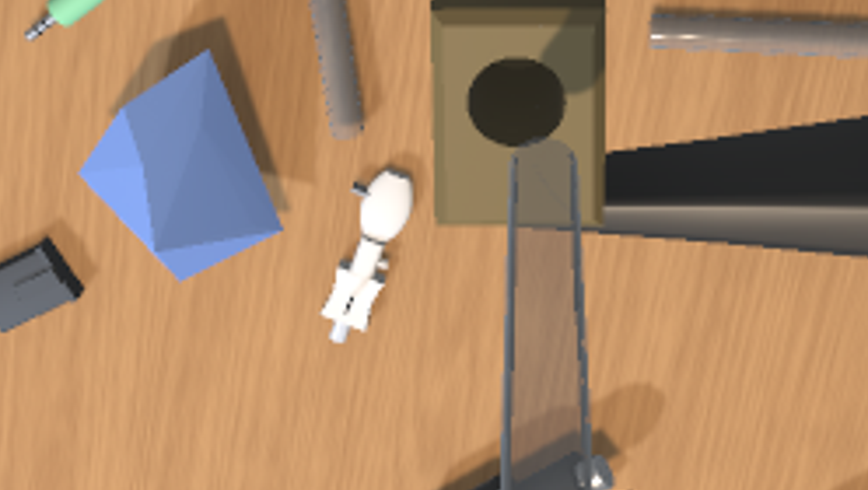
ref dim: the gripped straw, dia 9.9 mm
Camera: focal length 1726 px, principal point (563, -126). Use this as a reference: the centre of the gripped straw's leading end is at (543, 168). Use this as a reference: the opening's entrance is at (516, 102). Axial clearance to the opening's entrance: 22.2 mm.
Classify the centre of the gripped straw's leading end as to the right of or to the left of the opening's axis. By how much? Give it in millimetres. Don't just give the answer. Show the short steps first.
Tip at (543, 168), opening at (516, 102)
Gap along the axis ≈ 22.2 mm
Pushed straight in, it lands at (542, 101)
Its miss has a component of 25.6 px to the right
Scale that way ≈ 6.39 px/mm
Offset = 25.6 / 6.39 = 4.0 mm
Answer: 4.0 mm right
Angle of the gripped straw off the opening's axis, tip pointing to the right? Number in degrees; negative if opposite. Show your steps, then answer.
Tip at (543, 168)
50 mm back along its center line: (545, 371)
If it were straight, that would be at (547, 370)
The difference has a component of 2.1 px to the left
At about 8.55 px/mm, that's 2.1 / 8.55 = 0.2 mm
Its back end leans asin(0.2 / 50) = 0° that way
Answer: 0
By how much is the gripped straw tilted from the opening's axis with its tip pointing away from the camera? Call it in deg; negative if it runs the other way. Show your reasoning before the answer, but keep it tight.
If it were straight, the gripped straw would be seen about 28° from end-on
It's seen about 28° from end-on
Its back end leans 28 - 28 = 0°
Answer: 0
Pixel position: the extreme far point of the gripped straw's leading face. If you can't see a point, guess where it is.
(543, 198)
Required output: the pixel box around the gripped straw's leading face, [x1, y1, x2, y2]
[509, 137, 577, 198]
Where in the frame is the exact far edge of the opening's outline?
(516, 147)
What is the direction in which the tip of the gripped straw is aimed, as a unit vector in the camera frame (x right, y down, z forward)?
[-0.02, -0.31, 0.95]
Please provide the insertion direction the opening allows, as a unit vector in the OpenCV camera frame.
[-0.02, -0.31, 0.95]
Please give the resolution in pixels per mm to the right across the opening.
6.4
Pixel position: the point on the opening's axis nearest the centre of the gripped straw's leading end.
(515, 169)
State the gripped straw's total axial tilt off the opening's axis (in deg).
0
